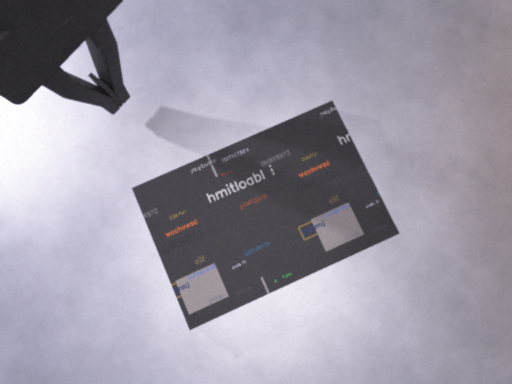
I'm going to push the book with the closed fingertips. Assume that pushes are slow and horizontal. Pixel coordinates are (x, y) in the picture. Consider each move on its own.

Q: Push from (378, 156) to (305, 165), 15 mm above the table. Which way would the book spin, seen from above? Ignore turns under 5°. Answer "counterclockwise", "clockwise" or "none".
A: counterclockwise

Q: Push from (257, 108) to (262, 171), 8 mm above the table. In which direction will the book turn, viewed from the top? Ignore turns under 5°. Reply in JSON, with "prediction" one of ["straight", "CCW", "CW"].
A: {"prediction": "straight"}

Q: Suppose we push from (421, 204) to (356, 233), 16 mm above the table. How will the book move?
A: It slides, and turns clockwise by about 10° (seen from above).
